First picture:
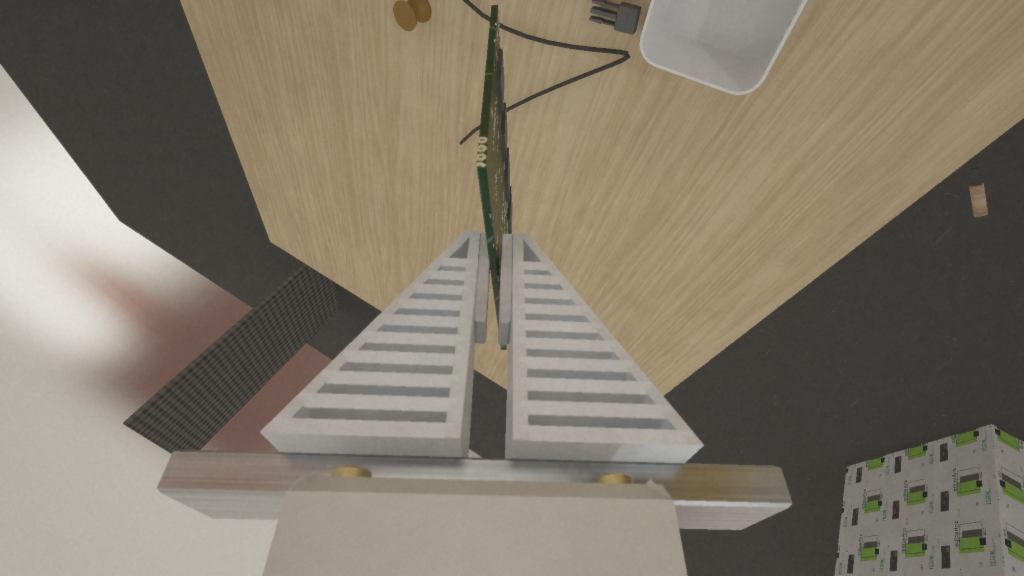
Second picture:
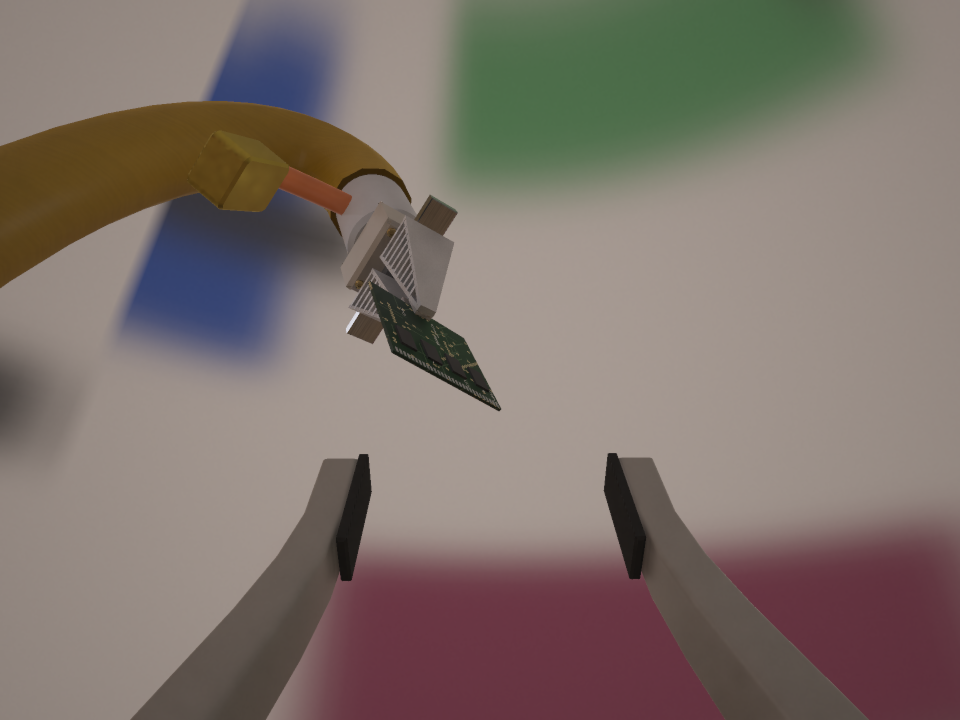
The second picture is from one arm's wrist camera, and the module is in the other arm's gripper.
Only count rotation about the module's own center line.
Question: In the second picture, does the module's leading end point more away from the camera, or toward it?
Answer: Toward
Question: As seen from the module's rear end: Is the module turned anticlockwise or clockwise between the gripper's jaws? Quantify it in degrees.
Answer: Anticlockwise, 6°
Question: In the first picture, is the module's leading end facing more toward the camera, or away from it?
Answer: Away
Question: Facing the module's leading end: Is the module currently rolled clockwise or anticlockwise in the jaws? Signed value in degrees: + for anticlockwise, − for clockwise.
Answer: -6
